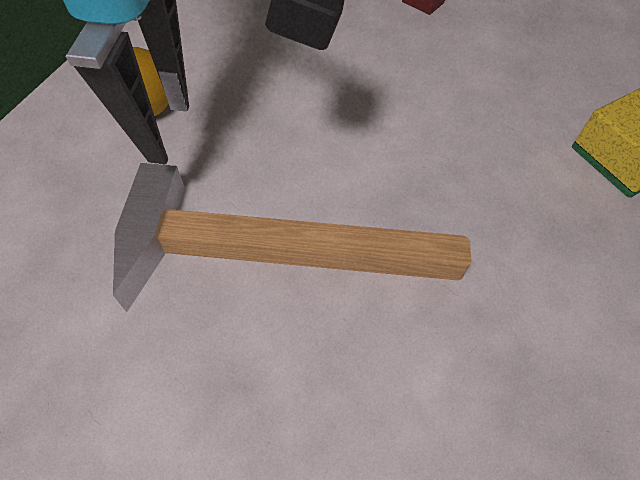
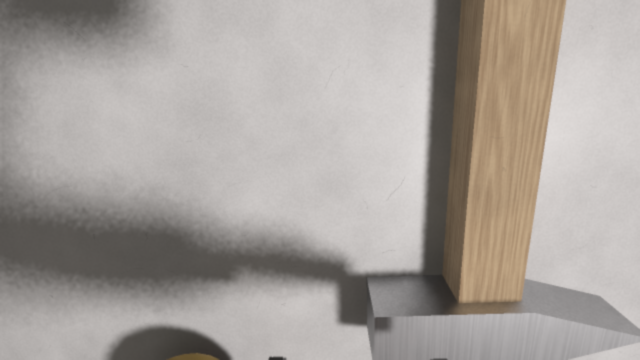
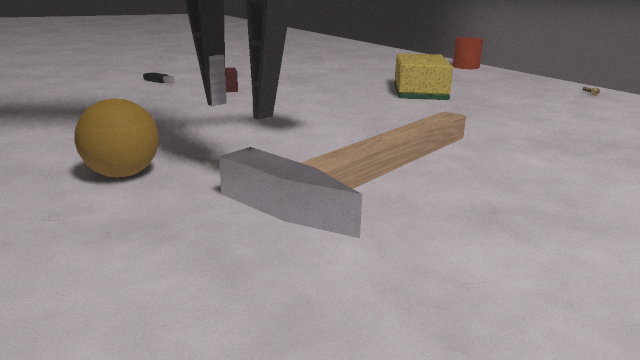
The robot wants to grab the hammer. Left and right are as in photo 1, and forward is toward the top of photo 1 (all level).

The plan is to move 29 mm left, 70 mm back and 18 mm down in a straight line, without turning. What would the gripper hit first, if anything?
Nothing
